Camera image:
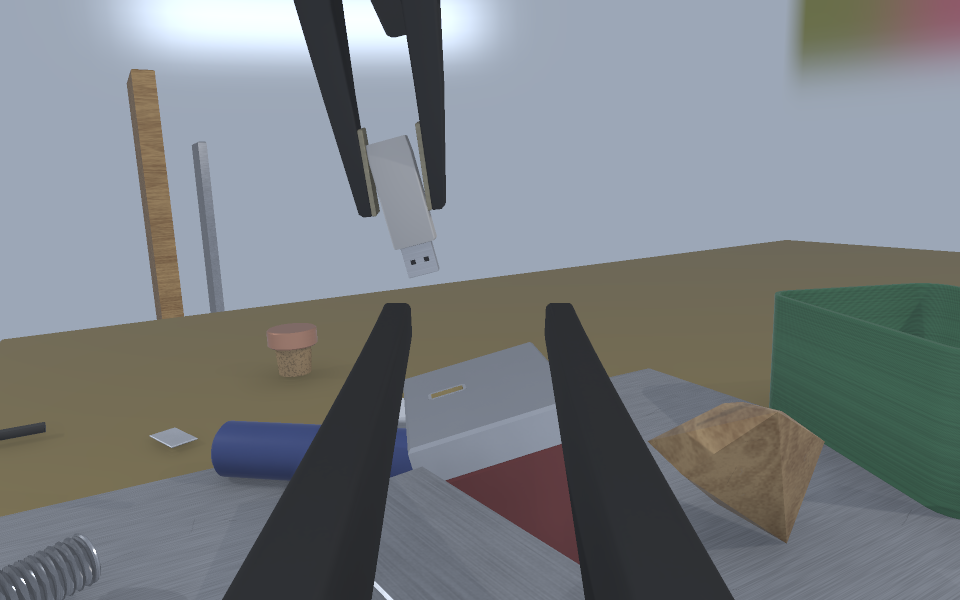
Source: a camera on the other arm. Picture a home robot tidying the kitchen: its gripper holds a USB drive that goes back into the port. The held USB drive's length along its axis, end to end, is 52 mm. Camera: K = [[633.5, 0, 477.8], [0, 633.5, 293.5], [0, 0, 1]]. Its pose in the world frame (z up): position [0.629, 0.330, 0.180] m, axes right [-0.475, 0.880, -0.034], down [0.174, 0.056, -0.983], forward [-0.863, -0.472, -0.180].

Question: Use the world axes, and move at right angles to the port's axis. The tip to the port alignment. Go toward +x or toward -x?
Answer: +x

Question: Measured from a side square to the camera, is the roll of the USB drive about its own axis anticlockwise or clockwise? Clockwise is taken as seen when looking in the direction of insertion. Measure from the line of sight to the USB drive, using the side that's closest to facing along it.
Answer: clockwise

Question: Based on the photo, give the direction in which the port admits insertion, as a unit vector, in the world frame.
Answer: [-0.13, 0.18, -0.97]

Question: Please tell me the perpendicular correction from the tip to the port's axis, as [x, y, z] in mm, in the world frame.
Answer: [14.4, 5.3, -1.0]

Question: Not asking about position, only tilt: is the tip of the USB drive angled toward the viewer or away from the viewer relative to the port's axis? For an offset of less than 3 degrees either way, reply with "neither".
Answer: neither

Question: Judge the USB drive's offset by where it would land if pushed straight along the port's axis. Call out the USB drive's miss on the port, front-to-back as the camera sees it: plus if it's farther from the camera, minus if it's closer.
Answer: +14.8 mm

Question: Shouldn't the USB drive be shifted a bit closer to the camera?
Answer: Yes
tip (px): (424, 273)
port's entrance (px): (447, 391)
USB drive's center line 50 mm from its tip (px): (388, 145)
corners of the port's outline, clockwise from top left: (430, 394), (462, 384), (463, 389), (431, 398)
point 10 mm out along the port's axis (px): (439, 367)
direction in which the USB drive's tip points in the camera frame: [0.26, 0.95, 0.19]
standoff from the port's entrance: 43.4 mm
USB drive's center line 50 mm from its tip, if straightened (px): (387, 145)
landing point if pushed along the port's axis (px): (454, 376)
